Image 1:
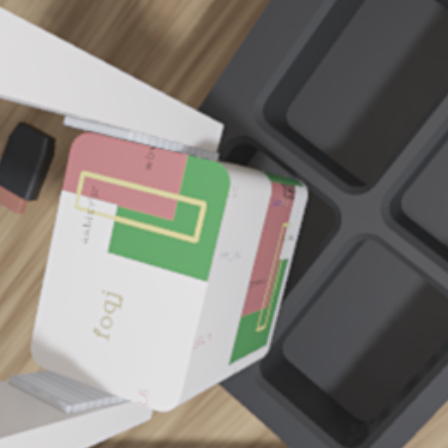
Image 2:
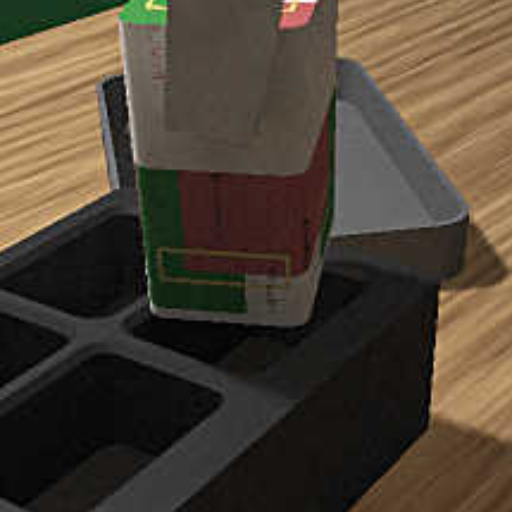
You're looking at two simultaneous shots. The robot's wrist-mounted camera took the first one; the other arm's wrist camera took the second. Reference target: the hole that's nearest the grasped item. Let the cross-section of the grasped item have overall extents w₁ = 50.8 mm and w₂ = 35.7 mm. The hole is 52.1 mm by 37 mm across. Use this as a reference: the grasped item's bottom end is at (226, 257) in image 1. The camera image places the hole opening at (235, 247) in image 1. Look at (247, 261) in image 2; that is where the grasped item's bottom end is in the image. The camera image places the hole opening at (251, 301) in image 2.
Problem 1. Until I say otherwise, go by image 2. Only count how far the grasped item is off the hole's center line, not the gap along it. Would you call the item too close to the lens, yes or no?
No
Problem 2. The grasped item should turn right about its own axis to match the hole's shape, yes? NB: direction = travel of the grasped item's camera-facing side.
no
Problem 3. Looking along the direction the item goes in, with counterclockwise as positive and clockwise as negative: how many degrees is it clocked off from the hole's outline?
24°
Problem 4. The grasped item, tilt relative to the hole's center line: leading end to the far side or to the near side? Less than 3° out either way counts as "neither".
far side
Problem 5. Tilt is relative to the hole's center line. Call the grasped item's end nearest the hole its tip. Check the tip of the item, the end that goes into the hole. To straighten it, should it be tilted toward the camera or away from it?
Toward the camera
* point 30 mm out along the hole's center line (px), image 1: (197, 259)
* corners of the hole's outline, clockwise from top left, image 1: (238, 135), (341, 216), (232, 354), (141, 275)
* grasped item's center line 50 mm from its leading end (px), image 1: (152, 267)
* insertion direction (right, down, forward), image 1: [0.40, -0.13, 0.91]
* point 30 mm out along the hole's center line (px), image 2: (247, 181)
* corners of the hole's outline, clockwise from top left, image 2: (121, 327), (250, 241), (373, 277), (252, 373)
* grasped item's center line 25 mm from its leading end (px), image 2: (242, 161)
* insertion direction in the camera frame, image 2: [0.03, 0.79, 0.61]
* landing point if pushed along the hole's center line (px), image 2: (248, 298)
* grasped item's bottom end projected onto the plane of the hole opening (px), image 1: (237, 253)
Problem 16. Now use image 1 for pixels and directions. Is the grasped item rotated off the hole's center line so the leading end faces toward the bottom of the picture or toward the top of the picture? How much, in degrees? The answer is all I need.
down, 4°
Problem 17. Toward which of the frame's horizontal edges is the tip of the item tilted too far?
Toward the bottom edge
